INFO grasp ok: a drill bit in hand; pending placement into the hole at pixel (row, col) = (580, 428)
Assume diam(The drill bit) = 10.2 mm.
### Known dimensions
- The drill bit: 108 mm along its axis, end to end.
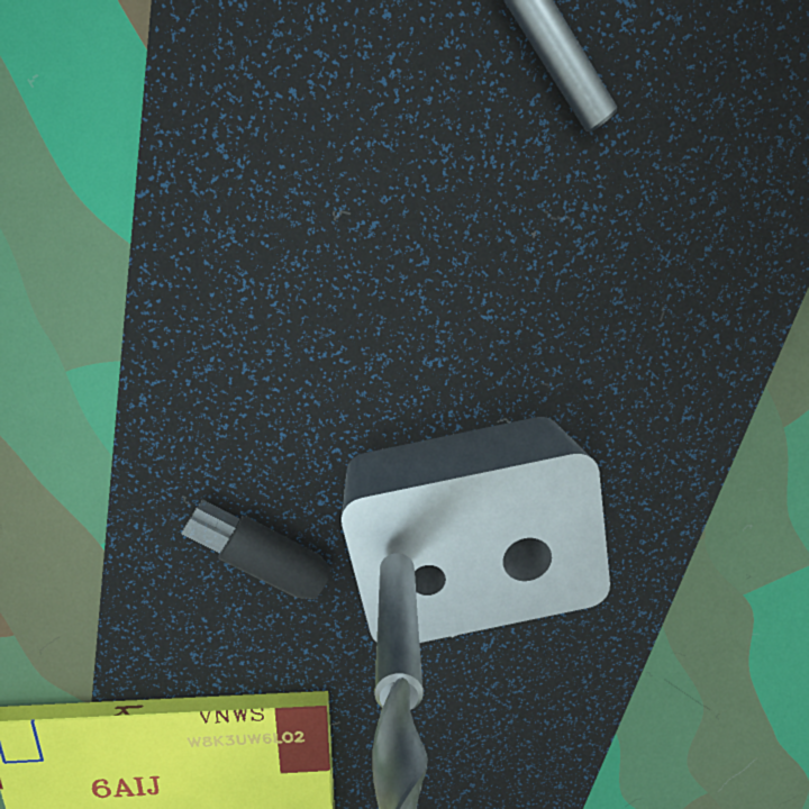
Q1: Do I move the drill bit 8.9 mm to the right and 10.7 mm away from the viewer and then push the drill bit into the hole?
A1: Yes. It's already straight, so go ahead.
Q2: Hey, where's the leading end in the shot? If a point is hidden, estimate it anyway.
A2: [397, 566]
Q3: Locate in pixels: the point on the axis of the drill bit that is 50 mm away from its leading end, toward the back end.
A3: [399, 703]
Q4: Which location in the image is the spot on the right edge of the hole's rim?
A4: [445, 578]
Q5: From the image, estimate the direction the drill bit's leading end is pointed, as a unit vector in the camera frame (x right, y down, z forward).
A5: [-0.02, -0.27, 0.96]
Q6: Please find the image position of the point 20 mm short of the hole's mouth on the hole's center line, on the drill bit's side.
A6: [435, 623]
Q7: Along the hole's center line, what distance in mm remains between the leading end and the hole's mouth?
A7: 6.3 mm
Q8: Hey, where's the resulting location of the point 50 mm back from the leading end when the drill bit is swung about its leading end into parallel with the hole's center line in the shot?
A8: [408, 706]
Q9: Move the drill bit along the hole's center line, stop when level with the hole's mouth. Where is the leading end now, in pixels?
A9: [396, 554]
